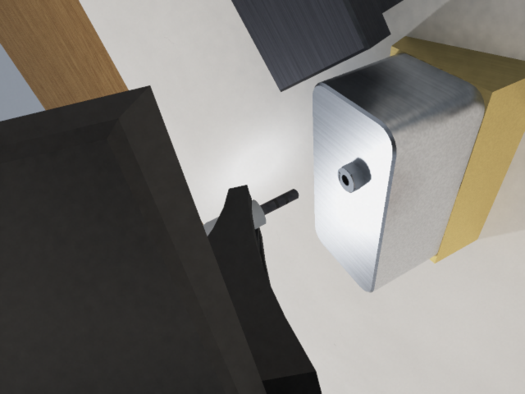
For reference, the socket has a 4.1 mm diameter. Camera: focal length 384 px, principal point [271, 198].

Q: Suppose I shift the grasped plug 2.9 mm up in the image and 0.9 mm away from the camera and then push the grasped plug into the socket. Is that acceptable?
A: Not yet. That move goes the wrong way. Move the grasped plug 2.9 mm down in the image and 0.9 mm away from the camera. Then push it straight in.

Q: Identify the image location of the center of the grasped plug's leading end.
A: [296, 193]

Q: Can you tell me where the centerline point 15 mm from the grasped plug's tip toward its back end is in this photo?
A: [256, 213]

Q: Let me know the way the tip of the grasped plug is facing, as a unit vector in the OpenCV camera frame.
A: [0.85, -0.42, 0.31]

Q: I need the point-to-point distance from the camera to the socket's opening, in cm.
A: 13.2 cm

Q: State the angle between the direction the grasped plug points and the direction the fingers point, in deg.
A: 63 degrees

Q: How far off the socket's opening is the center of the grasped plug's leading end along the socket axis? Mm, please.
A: 18.1 mm

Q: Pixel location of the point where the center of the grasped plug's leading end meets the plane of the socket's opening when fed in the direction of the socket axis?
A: [342, 171]

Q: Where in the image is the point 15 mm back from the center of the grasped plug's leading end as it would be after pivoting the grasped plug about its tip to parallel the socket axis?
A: [255, 211]

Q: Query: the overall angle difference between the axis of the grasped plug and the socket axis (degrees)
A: 2 degrees
